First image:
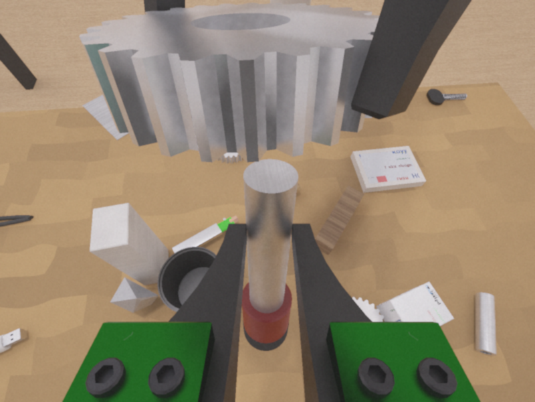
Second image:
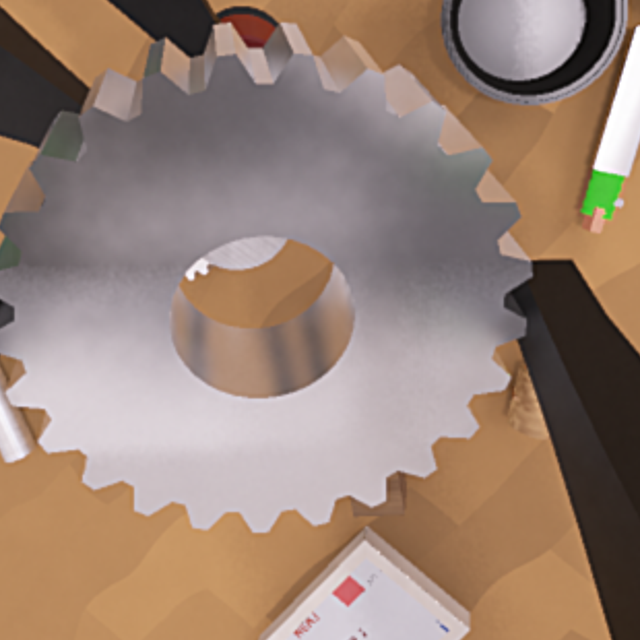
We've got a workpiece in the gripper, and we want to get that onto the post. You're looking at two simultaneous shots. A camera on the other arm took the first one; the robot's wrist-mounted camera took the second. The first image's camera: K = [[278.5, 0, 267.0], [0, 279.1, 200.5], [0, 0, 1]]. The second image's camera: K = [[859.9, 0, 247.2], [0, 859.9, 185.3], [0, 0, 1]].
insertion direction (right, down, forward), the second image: [0.00, -0.37, 0.93]
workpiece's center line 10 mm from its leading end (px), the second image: (261,311)
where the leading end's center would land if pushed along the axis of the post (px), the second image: (253,180)
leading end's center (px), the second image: (254,258)
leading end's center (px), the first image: (246,94)
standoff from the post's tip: 20.6 mm
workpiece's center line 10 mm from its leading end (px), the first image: (241,31)
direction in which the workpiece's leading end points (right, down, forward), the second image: [-0.05, -0.37, 0.93]
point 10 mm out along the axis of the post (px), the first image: (272,138)
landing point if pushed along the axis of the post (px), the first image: (249,180)
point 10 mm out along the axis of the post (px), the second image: (235,258)
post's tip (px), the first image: (270,175)
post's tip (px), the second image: (236,220)
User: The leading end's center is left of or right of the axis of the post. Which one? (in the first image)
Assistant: left
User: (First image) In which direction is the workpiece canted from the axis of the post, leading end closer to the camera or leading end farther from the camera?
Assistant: closer
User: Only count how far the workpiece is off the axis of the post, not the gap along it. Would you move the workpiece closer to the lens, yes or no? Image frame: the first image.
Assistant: No
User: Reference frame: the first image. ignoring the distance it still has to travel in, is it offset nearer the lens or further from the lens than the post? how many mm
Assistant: nearer the lens, 2.3 mm
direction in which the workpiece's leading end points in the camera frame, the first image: [0.02, 0.75, 0.66]
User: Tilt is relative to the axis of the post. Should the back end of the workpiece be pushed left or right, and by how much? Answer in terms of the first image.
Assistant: Right, 2.1°
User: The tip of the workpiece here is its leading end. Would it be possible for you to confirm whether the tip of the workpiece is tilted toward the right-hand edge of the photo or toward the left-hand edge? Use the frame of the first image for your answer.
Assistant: It is tilted toward the right-hand edge.
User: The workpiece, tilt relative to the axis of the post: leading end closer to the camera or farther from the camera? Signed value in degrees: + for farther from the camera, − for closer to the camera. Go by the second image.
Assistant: 0.0
